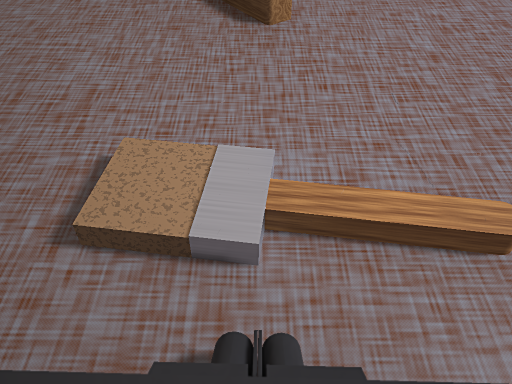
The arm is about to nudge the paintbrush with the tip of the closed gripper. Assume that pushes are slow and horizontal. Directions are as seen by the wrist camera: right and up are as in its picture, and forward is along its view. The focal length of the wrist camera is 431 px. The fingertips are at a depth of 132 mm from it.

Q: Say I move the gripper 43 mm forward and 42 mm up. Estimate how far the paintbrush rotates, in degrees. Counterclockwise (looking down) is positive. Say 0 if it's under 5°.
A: 0

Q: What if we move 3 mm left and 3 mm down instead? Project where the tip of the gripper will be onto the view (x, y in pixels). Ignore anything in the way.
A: [248, 363]

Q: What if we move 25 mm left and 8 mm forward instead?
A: [181, 344]
